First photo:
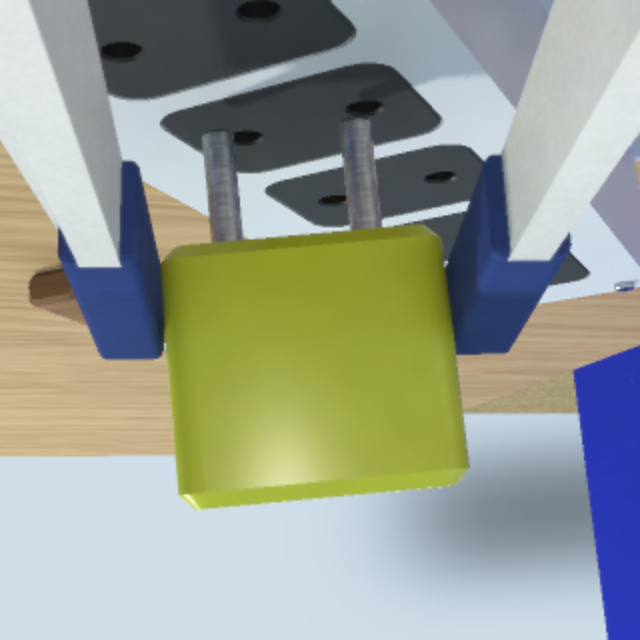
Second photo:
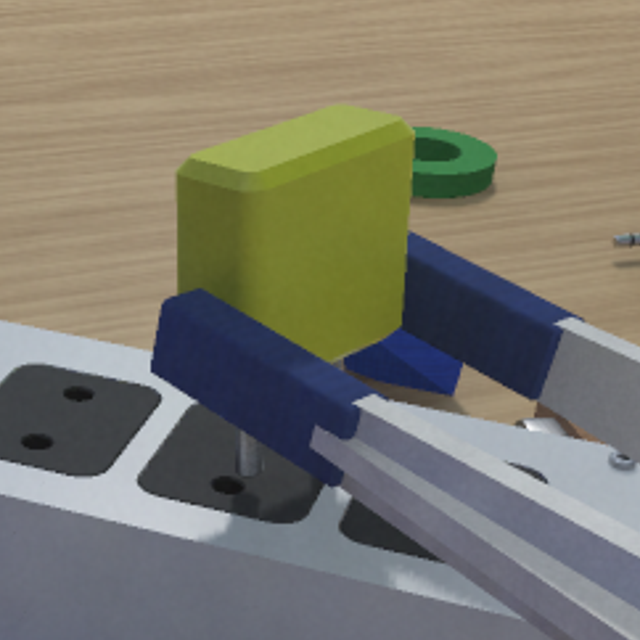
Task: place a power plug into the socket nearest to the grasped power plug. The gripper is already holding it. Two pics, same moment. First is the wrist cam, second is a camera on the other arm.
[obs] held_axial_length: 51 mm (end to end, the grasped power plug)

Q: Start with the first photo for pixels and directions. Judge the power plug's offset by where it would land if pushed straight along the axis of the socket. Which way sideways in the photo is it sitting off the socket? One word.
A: left
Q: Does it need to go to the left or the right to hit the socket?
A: right
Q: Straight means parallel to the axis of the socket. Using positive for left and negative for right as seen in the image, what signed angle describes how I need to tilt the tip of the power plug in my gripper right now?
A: -2°
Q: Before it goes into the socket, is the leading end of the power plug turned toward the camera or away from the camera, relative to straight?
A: toward
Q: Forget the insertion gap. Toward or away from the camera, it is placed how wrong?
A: Too much toward the camera
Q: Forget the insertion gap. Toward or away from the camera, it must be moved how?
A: Away from the camera
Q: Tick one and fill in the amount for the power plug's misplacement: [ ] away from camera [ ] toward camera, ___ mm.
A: Toward camera, 7 mm
